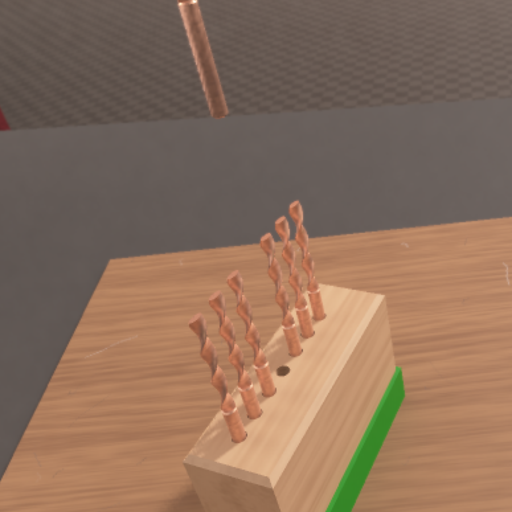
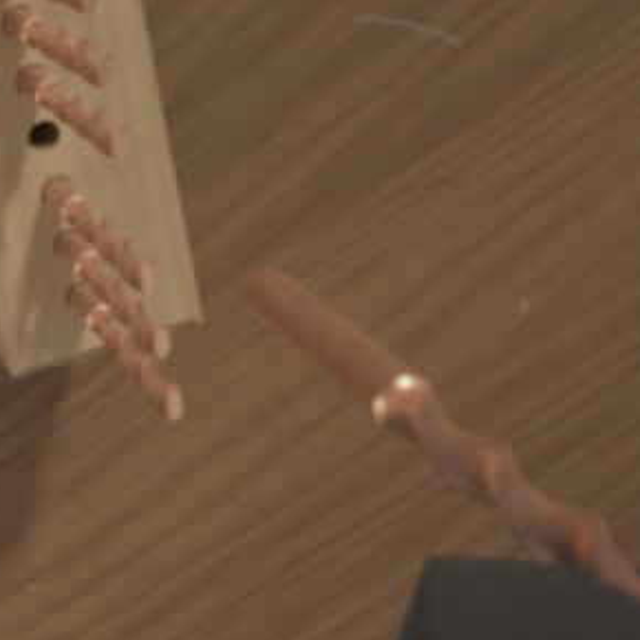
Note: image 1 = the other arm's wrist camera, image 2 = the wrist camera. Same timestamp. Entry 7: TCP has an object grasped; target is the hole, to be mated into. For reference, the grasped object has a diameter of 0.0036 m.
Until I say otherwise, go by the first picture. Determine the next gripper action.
Move the object 2 mm left and 2 mm to the near side. Then slide it straight in.
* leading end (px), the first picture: (220, 115)
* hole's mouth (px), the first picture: (282, 371)
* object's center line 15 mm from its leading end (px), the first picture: (200, 47)
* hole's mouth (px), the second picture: (44, 136)
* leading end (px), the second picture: (268, 290)
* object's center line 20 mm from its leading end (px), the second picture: (377, 381)
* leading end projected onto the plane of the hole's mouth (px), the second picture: (44, 115)
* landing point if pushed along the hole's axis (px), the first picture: (289, 365)
